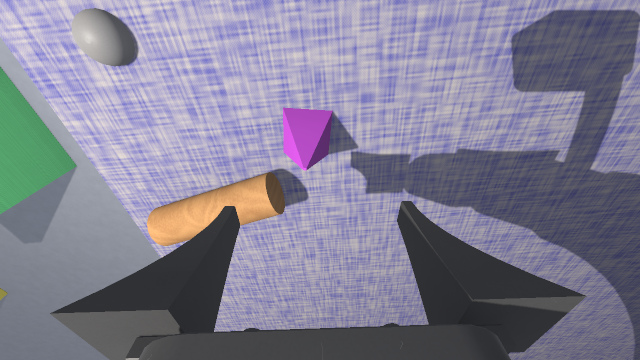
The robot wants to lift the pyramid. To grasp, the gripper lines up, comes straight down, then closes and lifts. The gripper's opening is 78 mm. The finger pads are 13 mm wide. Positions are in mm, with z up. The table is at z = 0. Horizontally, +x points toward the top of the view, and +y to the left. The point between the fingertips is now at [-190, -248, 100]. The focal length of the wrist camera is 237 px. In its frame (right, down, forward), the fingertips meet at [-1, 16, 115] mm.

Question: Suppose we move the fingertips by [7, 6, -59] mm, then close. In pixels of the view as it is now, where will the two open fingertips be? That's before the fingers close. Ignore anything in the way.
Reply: [250, 147] and [366, 144]

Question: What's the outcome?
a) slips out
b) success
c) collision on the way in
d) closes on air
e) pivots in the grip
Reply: b

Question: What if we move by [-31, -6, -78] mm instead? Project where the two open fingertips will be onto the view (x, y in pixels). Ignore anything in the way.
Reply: [276, 178] and [370, 176]

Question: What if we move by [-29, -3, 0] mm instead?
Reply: [253, 253] and [394, 249]

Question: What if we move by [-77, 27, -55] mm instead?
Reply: [240, 238] and [331, 235]

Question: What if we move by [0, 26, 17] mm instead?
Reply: [164, 244] and [350, 239]
